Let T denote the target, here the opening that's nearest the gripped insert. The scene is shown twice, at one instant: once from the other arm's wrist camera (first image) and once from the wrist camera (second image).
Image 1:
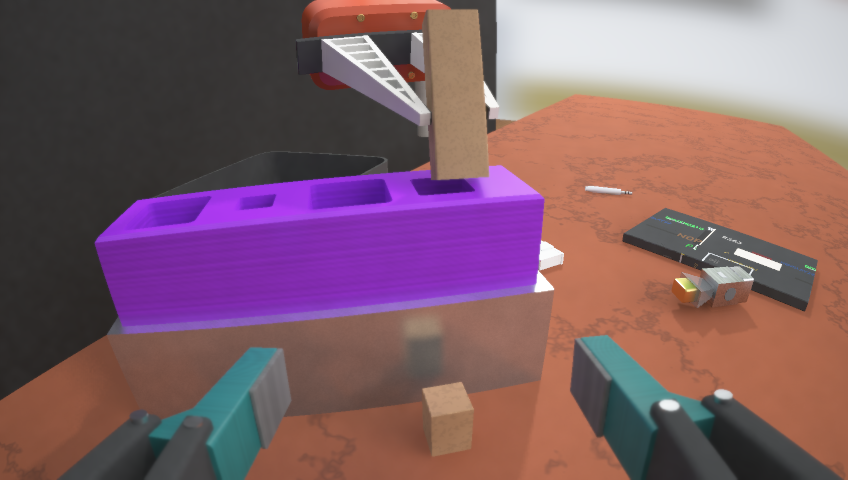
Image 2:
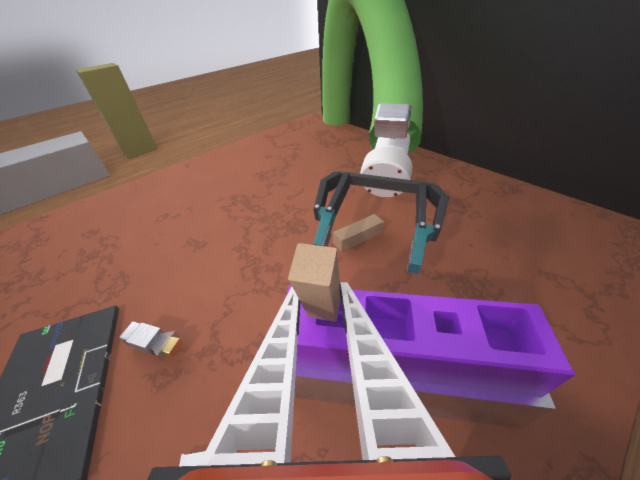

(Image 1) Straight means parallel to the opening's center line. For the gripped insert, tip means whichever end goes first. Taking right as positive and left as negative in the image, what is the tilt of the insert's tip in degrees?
3.1°
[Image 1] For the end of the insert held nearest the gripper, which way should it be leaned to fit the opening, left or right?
right
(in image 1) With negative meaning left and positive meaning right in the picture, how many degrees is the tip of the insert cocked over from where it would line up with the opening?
3.1°
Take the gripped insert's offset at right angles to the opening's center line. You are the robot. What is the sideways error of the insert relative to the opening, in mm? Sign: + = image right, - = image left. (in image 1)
+8 mm
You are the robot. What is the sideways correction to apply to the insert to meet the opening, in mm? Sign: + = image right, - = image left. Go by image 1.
-8 mm
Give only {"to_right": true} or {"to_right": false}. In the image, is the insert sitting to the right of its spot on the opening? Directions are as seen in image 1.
{"to_right": true}
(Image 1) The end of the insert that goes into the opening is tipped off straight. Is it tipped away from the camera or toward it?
toward
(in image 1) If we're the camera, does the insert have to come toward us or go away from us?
away from us
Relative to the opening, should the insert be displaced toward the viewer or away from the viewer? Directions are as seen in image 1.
Away from the viewer
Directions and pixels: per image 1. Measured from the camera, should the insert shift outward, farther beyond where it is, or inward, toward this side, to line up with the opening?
Outward
